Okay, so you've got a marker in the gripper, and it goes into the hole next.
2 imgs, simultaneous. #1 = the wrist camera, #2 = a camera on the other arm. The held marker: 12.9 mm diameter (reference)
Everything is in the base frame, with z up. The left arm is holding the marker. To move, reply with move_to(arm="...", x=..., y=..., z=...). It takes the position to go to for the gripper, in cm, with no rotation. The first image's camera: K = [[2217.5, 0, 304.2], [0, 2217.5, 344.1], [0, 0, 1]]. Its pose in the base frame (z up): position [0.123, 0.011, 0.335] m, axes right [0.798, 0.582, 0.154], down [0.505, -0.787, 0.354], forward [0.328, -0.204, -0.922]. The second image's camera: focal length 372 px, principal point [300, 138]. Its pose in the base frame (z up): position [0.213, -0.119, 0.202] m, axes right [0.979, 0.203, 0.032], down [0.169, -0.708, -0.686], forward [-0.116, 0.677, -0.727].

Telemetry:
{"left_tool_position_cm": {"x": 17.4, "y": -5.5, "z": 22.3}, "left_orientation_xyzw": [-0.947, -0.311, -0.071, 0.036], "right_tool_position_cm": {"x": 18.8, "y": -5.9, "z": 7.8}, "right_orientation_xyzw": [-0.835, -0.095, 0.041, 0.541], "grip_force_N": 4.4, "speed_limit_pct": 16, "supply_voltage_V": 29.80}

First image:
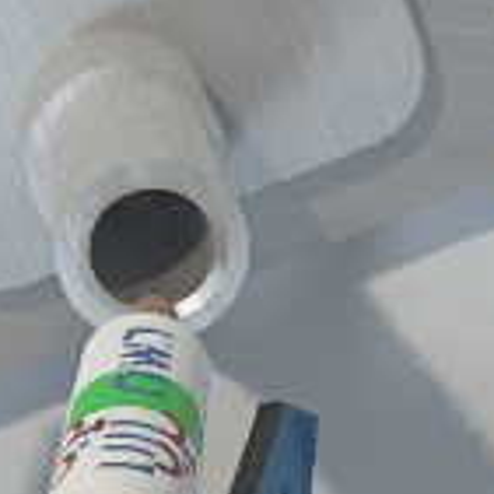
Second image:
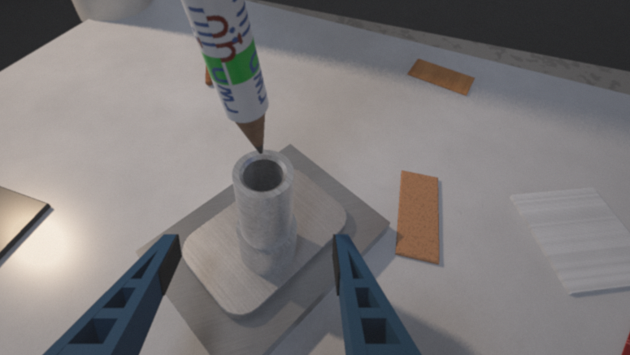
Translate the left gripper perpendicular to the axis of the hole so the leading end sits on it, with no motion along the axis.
move_to(arm="left", x=17.4, y=-5.4, z=22.3)
